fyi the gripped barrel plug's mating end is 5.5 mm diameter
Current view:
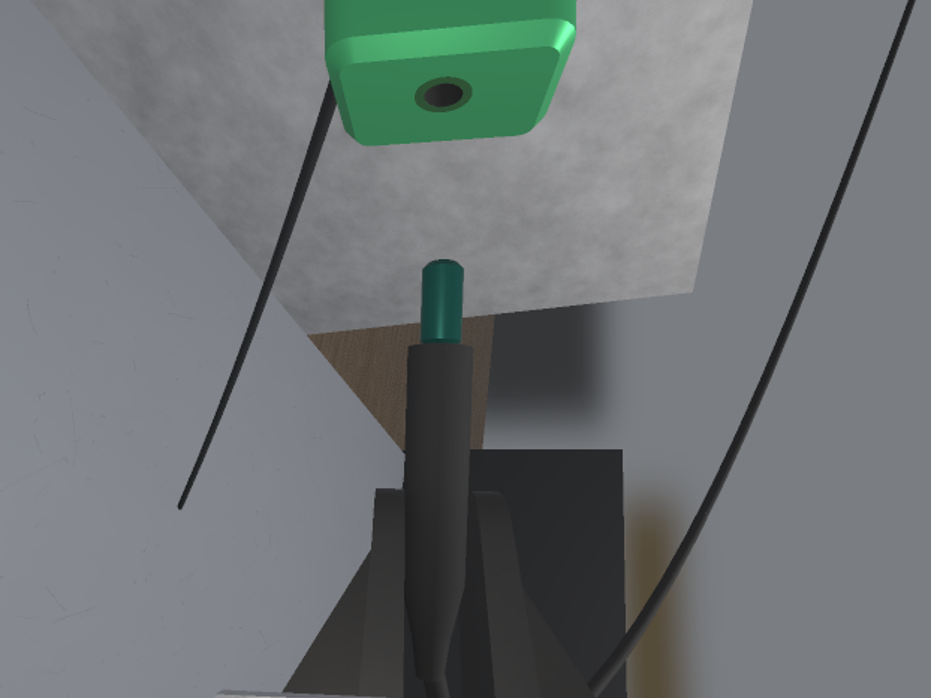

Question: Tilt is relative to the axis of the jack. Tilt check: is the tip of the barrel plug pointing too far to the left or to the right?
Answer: right
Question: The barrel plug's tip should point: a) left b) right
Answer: a
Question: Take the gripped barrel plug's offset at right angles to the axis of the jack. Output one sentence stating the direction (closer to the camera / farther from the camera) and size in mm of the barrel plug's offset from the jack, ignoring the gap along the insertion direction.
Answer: The barrel plug is 9.7 mm closer to the camera.
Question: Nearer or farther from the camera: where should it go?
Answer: farther
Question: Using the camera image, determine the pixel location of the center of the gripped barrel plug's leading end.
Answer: x=443, y=263
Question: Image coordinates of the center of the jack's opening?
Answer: x=443, y=95
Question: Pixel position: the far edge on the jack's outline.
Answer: x=443, y=106
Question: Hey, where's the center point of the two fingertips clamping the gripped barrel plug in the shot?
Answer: x=433, y=504
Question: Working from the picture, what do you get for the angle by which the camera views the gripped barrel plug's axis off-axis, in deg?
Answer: 74°
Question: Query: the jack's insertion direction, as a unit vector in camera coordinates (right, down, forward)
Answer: [-0.02, -1.00, -0.06]
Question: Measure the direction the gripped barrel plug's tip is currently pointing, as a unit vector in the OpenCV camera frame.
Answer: [0.02, -1.00, -0.06]
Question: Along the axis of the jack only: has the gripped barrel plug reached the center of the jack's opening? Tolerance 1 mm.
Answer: no
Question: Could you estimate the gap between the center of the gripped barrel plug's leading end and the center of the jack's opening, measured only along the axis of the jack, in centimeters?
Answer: 2.70 cm
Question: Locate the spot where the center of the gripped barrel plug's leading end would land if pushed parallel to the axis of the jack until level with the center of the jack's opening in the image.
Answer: x=441, y=49
